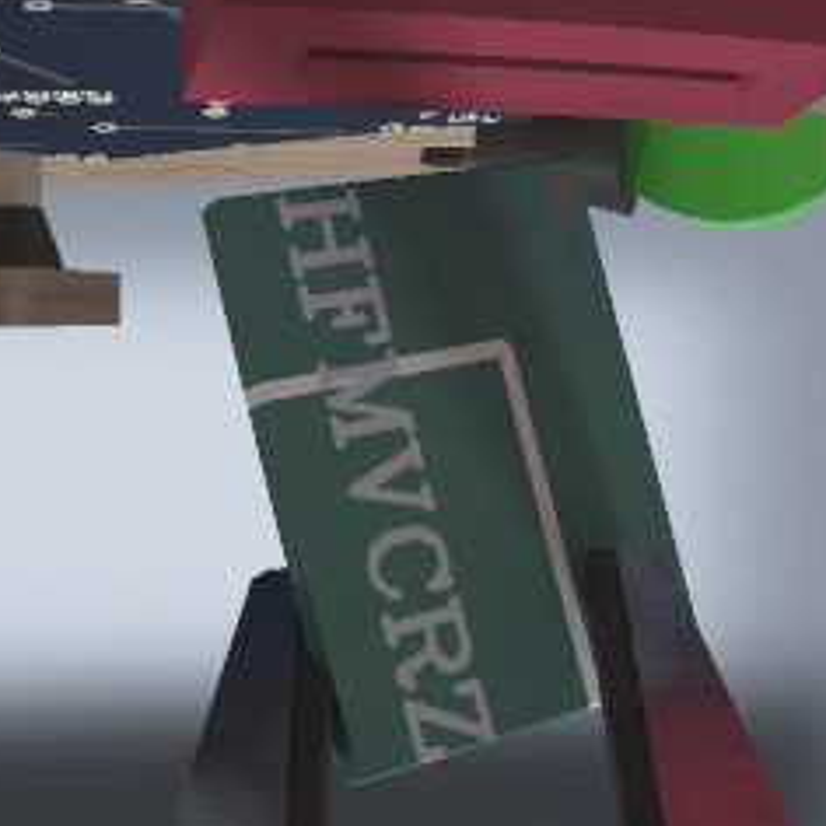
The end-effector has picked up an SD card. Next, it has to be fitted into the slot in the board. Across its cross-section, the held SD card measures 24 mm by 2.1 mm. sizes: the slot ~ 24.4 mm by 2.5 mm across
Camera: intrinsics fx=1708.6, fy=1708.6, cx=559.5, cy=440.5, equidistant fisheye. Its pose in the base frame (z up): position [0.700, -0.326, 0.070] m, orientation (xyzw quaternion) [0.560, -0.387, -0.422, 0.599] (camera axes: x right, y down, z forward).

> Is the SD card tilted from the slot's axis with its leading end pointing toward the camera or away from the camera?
Toward
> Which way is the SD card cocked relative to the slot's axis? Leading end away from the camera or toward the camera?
Toward
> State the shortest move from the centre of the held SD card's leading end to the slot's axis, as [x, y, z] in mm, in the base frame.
[10.9, -4.8, -2.4]
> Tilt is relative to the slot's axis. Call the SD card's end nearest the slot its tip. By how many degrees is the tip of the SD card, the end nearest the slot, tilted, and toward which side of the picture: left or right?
11° to the left
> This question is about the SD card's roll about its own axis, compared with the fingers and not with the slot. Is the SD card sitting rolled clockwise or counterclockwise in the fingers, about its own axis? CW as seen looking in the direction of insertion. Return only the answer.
Clockwise
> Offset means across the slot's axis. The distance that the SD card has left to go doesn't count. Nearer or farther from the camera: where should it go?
nearer
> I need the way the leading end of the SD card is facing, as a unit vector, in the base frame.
[-0.20, 0.20, -0.96]
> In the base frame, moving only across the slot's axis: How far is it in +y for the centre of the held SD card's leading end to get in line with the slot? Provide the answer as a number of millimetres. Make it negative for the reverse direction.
-4.8
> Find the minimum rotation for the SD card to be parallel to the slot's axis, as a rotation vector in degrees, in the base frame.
[-11, 1, 3]
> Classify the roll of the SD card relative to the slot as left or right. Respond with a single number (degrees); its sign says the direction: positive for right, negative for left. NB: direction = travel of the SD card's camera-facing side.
13
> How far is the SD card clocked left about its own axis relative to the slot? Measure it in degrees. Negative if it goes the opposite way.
-13
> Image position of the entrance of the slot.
(536, 71)
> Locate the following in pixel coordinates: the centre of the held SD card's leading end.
(396, 180)
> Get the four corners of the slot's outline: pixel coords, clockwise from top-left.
(313, 51), (754, 77), (734, 92), (303, 68)
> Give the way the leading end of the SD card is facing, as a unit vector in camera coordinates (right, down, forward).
[-0.25, -0.97, 0.05]
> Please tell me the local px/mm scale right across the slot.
19.0
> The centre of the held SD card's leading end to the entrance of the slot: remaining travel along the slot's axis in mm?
2.9 mm
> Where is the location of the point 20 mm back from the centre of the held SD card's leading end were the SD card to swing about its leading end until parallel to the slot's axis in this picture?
(414, 528)
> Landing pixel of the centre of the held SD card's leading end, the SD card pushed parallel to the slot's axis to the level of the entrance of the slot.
(394, 133)
